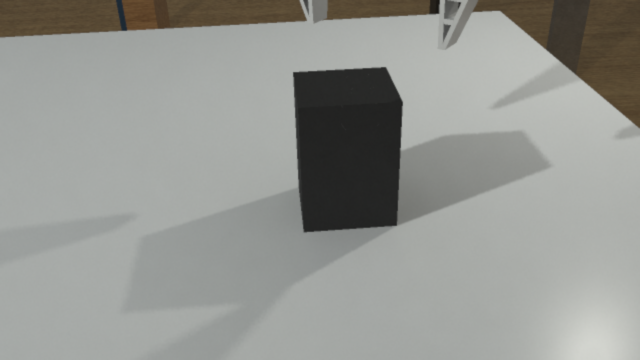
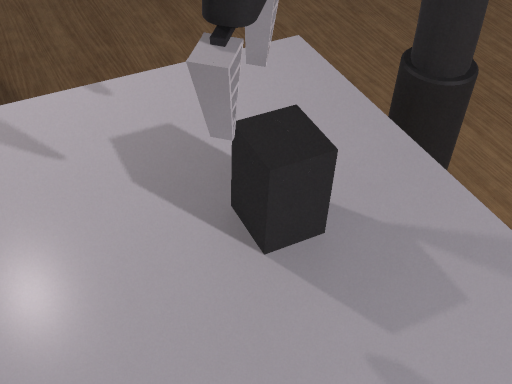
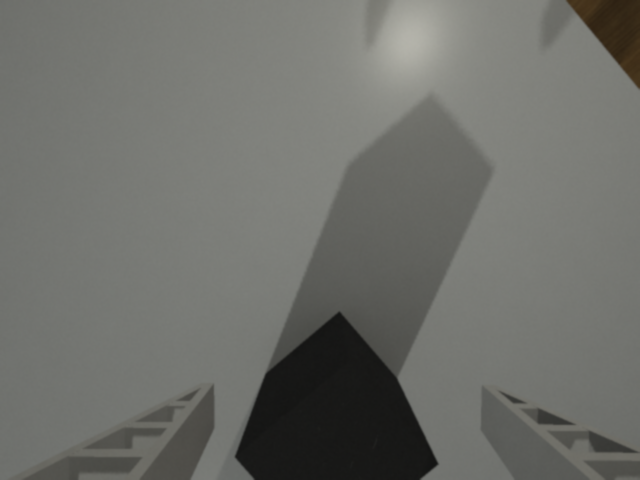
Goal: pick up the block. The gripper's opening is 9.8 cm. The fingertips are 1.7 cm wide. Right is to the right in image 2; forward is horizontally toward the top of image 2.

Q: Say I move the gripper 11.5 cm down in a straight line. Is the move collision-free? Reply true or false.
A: false
